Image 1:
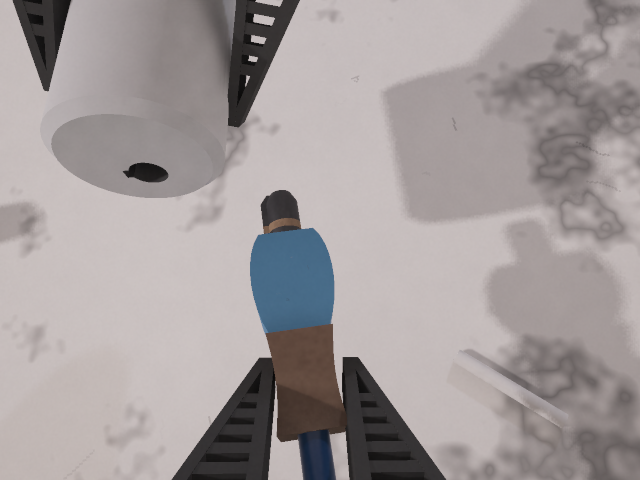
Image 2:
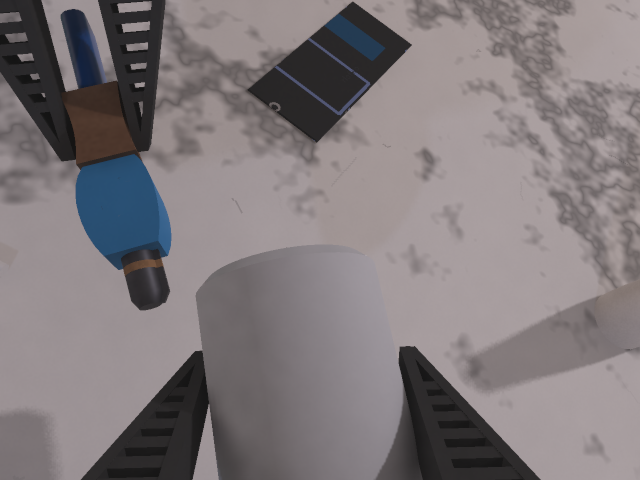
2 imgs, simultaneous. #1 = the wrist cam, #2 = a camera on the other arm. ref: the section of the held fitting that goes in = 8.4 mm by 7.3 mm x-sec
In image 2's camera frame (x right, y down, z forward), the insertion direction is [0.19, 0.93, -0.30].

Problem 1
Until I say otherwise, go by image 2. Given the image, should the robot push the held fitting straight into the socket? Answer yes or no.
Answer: No. Swing the held fitting's tail end 8.2° to the right, pivoting on its tip. Roll it 6.6° anticlockwise, as seen from its tail end. Shift the held fitting 27.5 mm to the right and 10.3 mm nearer to the camera. Then push it straight in.
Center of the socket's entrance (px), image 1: (148, 173)
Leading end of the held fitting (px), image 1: (280, 195)
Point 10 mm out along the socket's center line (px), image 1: (142, 214)
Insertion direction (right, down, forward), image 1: [-0.01, -0.92, 0.39]
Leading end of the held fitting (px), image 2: (150, 306)
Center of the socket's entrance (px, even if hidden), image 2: (277, 279)
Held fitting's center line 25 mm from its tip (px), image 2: (124, 205)
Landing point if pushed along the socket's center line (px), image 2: (150, 309)
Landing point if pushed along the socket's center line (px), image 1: (280, 192)
